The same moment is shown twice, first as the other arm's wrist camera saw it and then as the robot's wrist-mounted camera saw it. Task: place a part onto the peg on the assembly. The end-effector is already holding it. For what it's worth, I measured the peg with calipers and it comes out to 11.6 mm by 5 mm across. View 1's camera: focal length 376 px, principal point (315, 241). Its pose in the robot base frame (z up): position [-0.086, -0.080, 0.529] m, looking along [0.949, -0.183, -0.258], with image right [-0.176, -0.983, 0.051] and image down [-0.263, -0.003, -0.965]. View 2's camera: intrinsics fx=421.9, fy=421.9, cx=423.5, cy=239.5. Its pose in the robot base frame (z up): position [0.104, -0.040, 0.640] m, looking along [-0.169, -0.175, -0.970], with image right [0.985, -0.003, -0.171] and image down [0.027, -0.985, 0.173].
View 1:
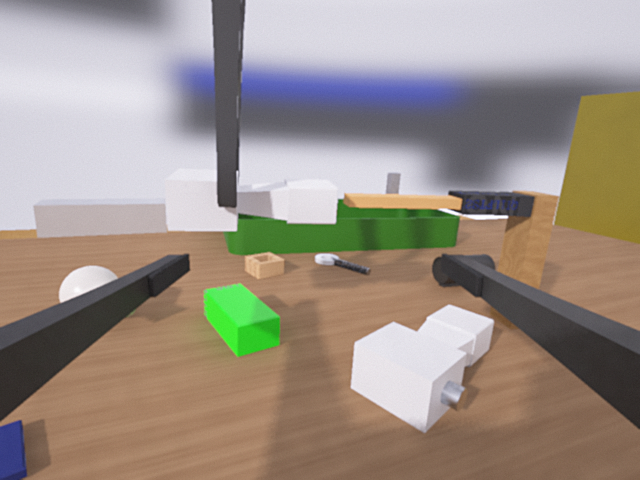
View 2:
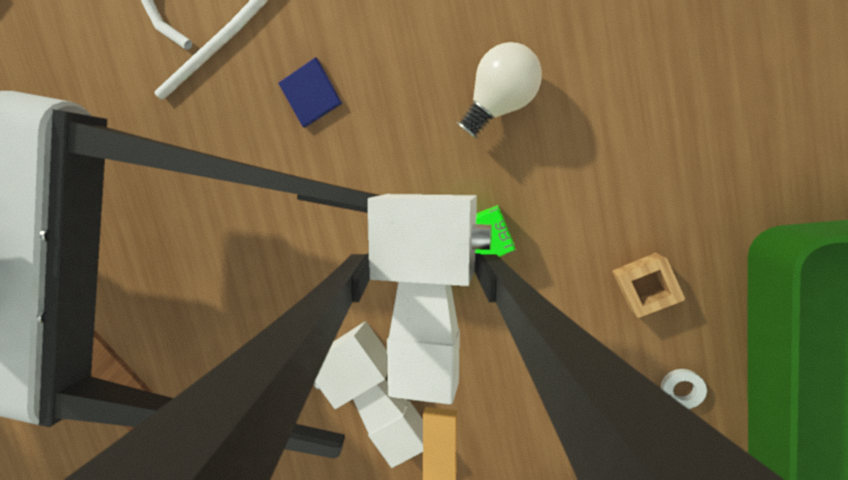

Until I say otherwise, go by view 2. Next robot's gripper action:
Roll the part 3° anticlockwise, as seen from its rear end. Shift the part 5.6 mm to the right and 0.8 mm nearer to the camera. Then push it straight on.
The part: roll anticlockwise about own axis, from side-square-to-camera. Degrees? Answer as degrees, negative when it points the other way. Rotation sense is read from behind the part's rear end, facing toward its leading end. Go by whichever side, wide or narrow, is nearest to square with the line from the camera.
-13
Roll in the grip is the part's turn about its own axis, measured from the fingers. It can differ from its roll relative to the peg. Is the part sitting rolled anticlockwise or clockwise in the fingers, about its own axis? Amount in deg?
clockwise, 13°
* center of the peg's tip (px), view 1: (346, 199)
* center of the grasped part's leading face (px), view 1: (331, 201)
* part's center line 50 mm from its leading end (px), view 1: (218, 198)
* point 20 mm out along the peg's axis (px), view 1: (305, 198)
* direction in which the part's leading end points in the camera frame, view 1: [0.98, 0.00, 0.18]
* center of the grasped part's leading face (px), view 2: (424, 388)
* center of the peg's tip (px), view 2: (440, 412)
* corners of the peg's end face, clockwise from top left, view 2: (425, 407), (456, 410), (455, 418), (422, 414)
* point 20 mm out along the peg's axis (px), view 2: (440, 360)
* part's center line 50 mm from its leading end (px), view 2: (424, 251)
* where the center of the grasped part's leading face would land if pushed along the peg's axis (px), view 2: (424, 410)
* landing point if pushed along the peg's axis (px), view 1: (349, 201)
